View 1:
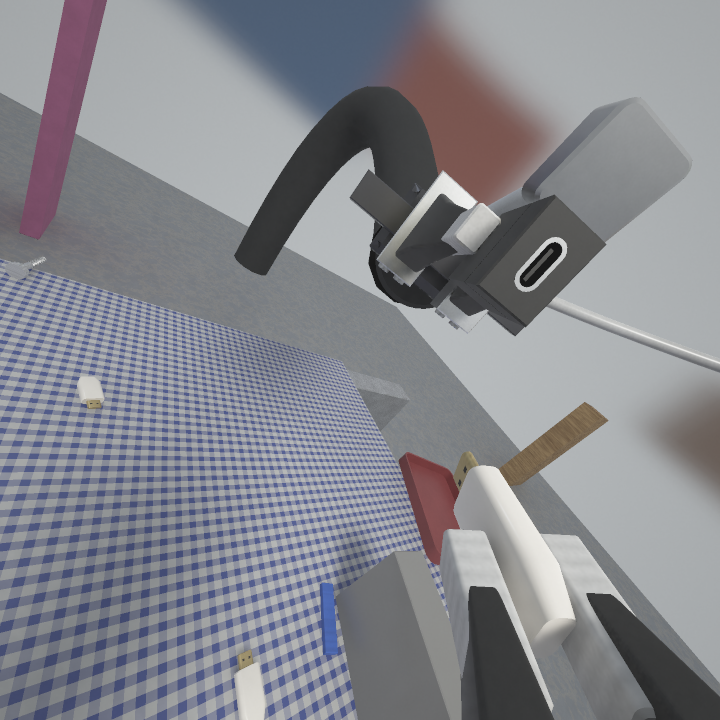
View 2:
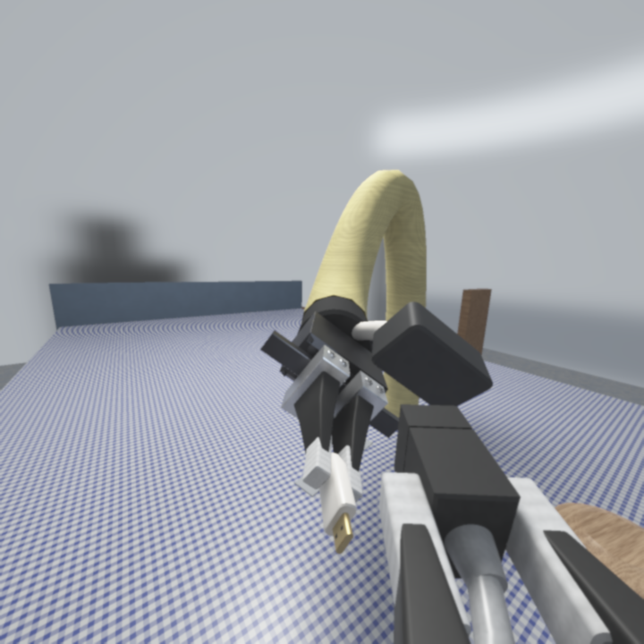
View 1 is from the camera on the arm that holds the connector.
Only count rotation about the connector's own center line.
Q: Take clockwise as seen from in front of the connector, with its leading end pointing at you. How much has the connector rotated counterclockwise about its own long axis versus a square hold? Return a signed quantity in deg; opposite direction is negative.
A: 10
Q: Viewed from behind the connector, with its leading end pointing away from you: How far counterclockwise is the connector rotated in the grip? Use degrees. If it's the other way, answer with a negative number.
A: -10
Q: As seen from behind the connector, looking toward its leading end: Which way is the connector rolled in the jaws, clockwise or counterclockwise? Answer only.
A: clockwise
